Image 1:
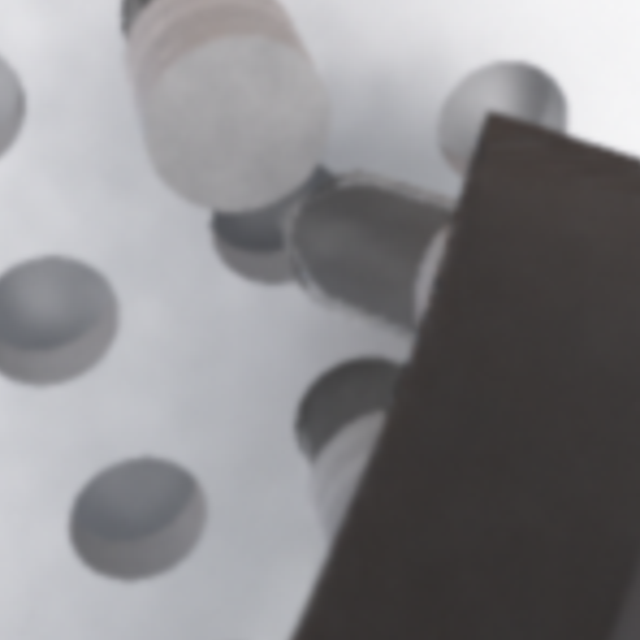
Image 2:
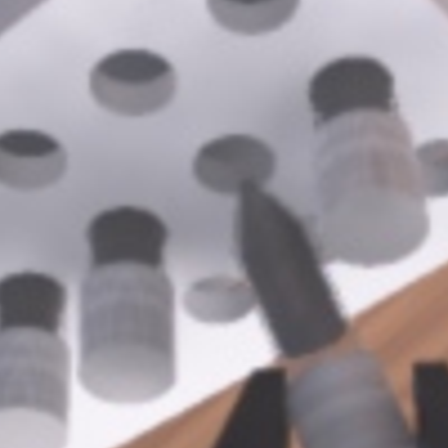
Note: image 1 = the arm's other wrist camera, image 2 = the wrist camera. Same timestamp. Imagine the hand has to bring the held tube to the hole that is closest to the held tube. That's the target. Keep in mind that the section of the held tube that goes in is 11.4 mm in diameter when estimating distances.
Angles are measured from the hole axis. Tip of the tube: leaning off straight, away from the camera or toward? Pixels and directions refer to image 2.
Toward
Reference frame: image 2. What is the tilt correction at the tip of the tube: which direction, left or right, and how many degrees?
Right, 16°
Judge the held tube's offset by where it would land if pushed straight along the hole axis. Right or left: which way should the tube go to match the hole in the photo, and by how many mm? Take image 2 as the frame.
Left, 1.3 mm
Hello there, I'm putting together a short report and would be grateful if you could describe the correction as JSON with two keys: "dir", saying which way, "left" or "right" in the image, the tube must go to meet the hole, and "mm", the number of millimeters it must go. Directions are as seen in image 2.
{"dir": "left", "mm": 1.3}
